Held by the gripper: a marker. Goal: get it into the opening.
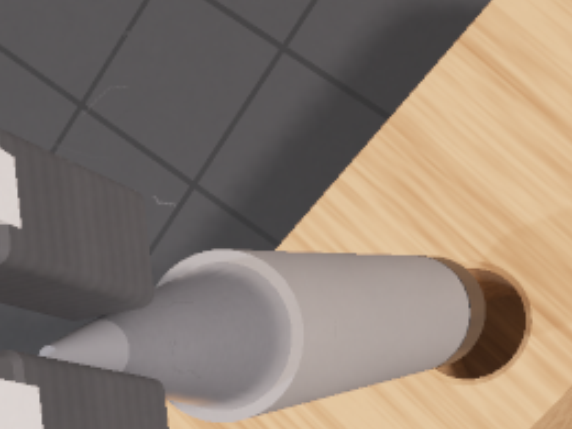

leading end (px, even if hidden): (430, 312)
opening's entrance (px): (468, 323)
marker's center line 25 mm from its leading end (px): (389, 317)
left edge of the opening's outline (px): (412, 326)
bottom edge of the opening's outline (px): (467, 378)
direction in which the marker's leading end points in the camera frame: [0.42, -0.17, 0.89]
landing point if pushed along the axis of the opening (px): (456, 325)
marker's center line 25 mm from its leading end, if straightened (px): (386, 290)
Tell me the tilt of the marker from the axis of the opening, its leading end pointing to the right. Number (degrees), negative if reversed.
-0.8
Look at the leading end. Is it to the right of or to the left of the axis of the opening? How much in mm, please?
1.8 mm left
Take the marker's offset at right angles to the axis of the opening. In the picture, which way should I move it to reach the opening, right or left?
right
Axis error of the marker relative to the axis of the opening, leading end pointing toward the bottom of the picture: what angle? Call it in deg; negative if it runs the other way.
-7.8
